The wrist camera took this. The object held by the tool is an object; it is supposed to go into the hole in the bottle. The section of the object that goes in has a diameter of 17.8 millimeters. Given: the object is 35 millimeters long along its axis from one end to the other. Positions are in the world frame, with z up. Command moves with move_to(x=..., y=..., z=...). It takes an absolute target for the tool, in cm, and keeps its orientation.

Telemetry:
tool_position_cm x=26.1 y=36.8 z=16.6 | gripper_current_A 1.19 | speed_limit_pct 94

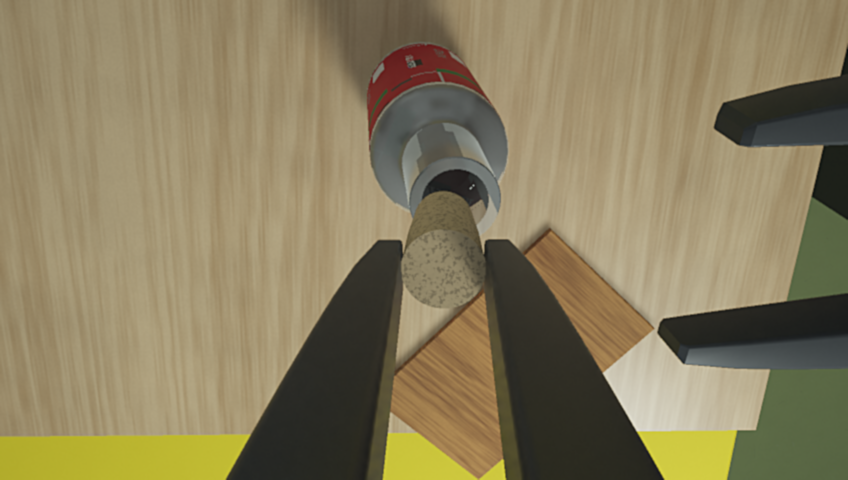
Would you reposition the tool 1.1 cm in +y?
move_to(x=26.1, y=37.9, z=16.6)
